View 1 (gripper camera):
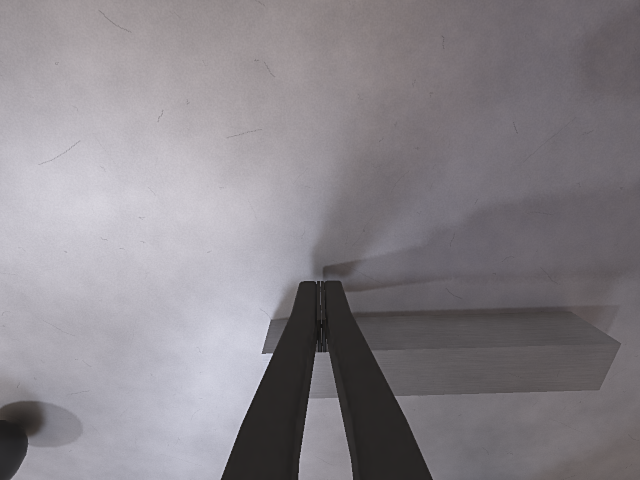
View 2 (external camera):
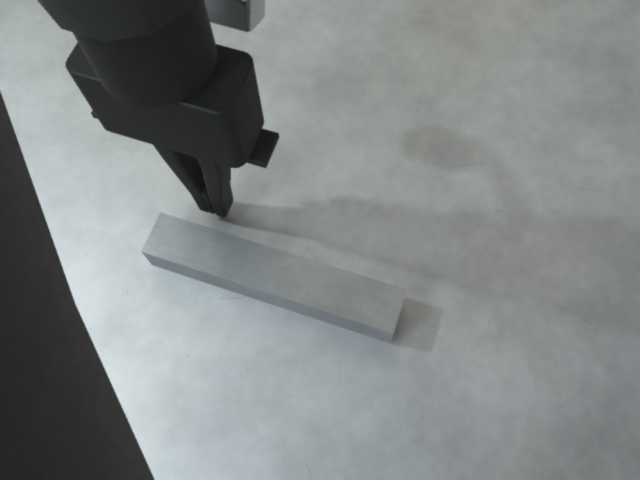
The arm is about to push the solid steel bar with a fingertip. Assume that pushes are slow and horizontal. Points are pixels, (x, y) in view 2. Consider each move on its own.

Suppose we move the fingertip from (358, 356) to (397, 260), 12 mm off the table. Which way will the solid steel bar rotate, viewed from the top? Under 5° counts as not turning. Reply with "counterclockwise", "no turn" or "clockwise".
counterclockwise

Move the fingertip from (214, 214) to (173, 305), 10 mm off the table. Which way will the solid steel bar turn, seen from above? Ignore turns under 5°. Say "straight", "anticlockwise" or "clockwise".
anticlockwise

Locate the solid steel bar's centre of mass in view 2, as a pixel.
(273, 276)
